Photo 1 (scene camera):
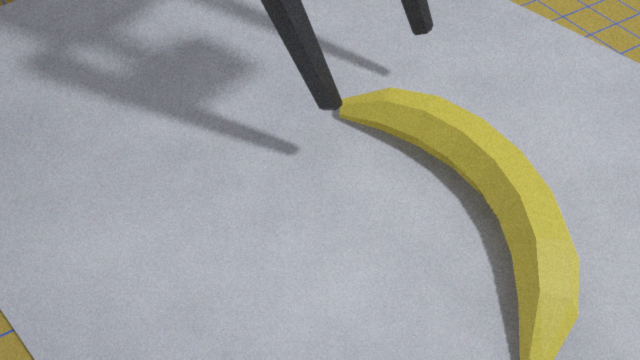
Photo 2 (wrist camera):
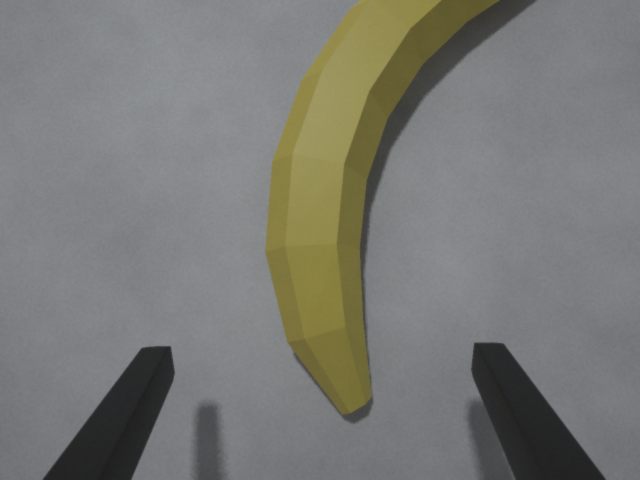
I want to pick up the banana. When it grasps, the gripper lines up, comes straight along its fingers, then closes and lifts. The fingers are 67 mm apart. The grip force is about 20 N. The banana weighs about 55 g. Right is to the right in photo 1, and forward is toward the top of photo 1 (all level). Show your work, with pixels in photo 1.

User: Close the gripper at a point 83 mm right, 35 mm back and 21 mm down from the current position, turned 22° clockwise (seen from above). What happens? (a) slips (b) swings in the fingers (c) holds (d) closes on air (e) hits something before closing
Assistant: Open fingertips: [512, 182] and [623, 129]
Their height above the table: 10 mm
Way in: a finger hits the banana at [500, 144].
Answer: e
